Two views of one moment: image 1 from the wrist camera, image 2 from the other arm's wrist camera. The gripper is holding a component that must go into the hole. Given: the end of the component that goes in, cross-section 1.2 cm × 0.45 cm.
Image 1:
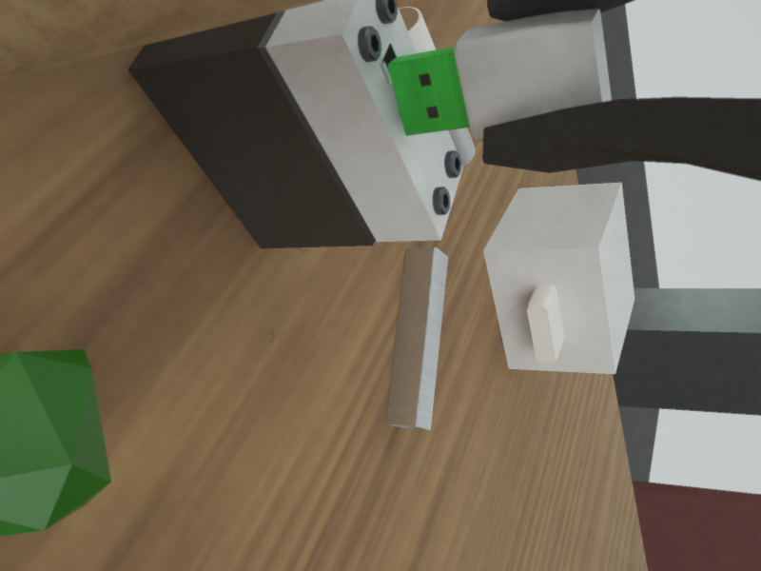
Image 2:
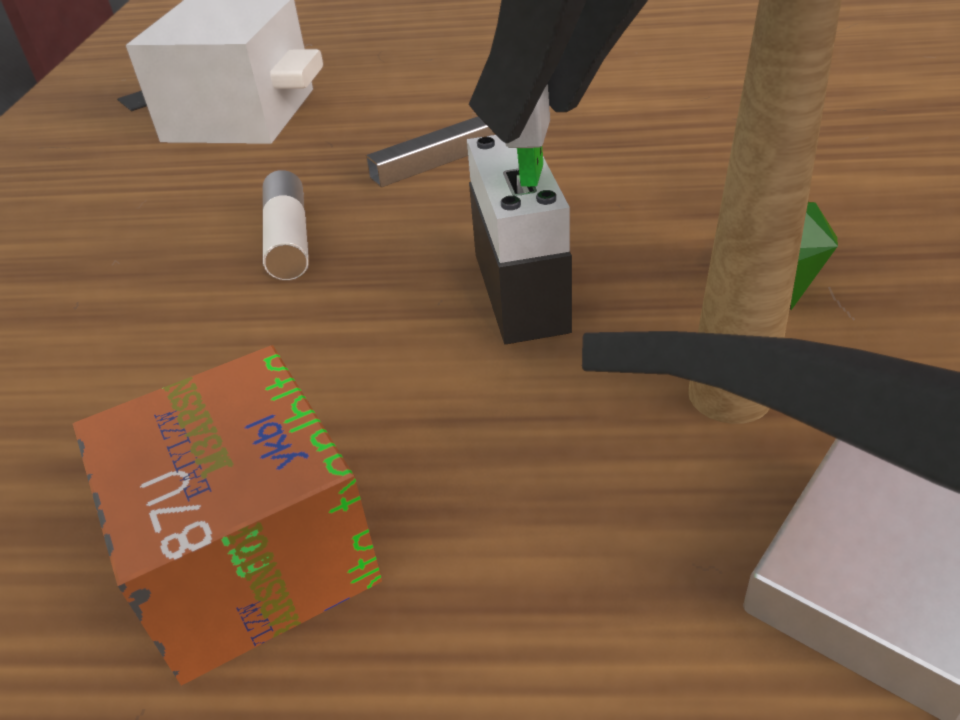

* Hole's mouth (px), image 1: [399, 83]
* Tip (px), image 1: [400, 96]
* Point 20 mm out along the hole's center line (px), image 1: [516, 67]
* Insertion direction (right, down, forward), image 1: [-0.89, 0.00, 0.46]
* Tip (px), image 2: [532, 175]
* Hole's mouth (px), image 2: [519, 181]
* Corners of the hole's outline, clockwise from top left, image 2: [505, 172], [523, 169], [534, 191], [515, 194]
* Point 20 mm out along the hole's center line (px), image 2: [516, 110]
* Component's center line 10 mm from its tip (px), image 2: [529, 141]
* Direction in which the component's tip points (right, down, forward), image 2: [0.13, 0.74, 0.66]
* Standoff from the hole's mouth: 1 mm
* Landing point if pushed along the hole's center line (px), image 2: [532, 179]
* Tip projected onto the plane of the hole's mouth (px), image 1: [393, 97]
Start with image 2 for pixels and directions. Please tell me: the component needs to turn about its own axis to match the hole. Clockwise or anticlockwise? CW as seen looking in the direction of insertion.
Anticlockwise
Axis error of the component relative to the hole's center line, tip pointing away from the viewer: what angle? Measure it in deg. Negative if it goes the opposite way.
1
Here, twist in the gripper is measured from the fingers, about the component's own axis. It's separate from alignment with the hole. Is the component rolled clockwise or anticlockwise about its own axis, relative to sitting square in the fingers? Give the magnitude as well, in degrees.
32 degrees anticlockwise
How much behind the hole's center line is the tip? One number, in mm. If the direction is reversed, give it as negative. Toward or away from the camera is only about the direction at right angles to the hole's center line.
1
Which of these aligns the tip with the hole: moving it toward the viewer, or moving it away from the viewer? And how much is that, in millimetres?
1 mm toward
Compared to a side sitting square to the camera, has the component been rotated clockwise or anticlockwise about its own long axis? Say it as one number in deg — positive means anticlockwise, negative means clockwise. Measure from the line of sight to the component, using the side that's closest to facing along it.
-12
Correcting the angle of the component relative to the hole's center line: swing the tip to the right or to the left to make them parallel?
Left
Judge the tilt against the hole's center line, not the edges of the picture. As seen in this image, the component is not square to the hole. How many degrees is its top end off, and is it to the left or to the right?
3 degrees, to the left
